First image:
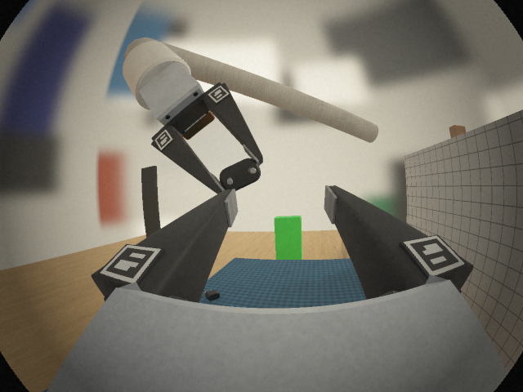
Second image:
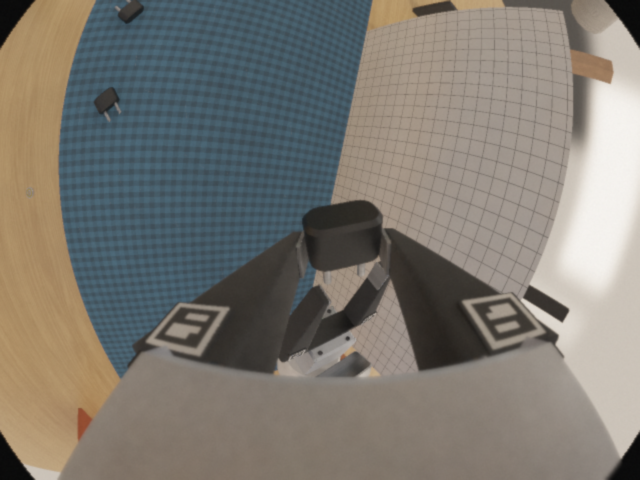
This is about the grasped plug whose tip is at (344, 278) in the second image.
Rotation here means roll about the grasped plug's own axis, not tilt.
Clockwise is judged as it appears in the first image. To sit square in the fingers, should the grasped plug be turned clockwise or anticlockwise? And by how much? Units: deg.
Anticlockwise, 15°
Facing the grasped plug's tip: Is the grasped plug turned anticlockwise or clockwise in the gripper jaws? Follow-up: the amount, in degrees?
Clockwise, 15°
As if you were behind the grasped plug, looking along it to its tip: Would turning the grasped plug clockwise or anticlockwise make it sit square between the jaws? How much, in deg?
Clockwise, 15°
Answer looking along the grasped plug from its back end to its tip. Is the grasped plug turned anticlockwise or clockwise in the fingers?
Anticlockwise
